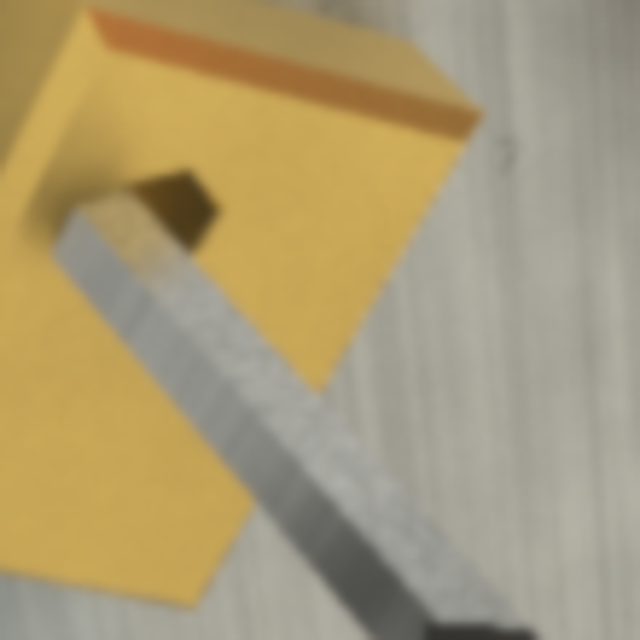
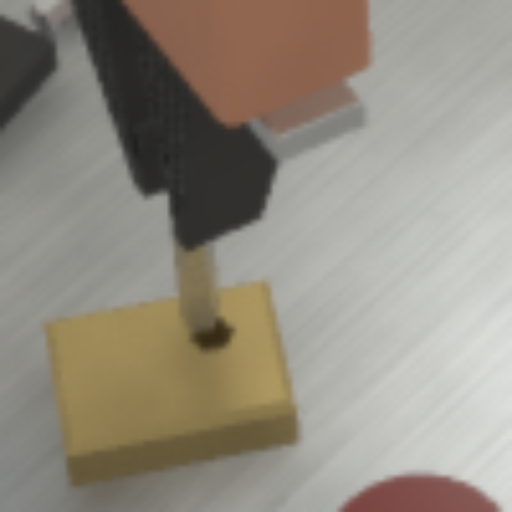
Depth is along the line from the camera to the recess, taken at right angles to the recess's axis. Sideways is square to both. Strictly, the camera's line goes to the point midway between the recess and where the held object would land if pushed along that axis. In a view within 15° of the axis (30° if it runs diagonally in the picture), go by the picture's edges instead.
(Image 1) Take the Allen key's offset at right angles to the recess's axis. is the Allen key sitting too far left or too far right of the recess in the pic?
too far left

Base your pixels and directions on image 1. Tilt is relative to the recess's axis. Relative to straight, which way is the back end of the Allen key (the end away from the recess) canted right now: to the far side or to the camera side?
Far side

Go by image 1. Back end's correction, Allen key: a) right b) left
b
